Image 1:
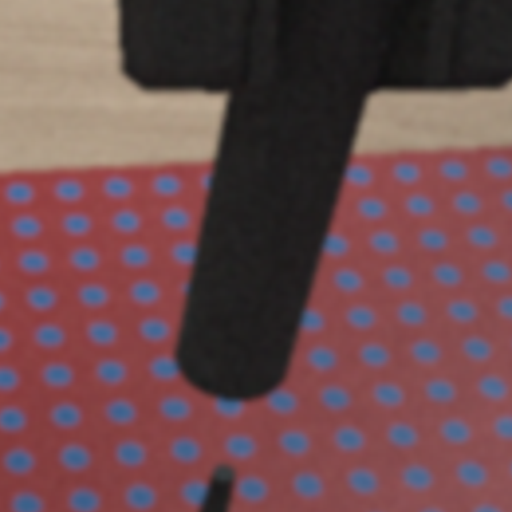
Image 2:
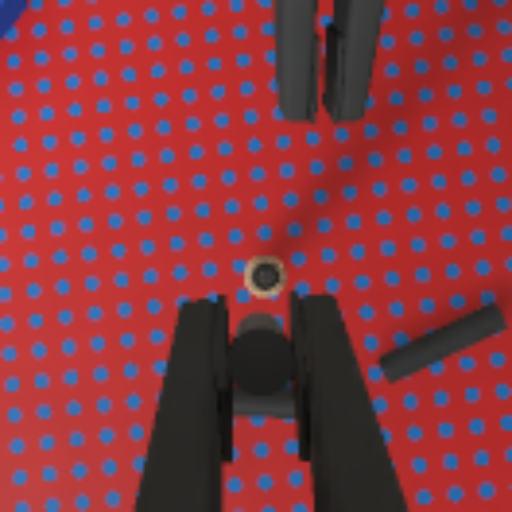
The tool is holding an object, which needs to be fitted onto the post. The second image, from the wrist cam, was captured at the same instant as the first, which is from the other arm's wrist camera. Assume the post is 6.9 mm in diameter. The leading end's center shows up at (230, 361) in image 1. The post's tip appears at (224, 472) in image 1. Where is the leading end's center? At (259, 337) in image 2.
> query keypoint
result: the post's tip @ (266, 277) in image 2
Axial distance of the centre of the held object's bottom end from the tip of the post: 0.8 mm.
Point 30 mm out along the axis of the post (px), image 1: (298, 196)
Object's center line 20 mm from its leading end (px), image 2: (260, 345)
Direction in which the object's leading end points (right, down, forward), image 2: [0.05, 0.13, 0.99]
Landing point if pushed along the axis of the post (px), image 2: (259, 336)
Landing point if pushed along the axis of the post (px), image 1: (229, 367)
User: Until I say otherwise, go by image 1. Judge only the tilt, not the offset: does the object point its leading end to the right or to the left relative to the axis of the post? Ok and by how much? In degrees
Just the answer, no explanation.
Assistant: 0°
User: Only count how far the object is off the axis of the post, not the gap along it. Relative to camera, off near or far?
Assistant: Far
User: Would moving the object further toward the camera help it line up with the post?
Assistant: Yes
